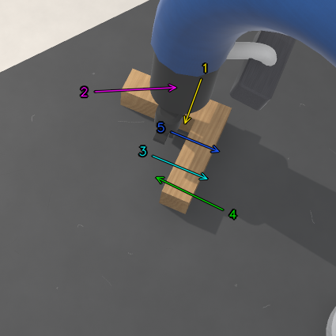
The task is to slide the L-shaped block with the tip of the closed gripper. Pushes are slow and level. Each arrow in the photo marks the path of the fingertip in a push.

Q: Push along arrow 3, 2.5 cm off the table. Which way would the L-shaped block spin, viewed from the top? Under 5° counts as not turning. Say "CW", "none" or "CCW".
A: CCW

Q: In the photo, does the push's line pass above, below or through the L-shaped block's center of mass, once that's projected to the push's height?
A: Below it

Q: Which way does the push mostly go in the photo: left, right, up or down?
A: right

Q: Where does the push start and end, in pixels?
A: From [152, 156] to [206, 178]
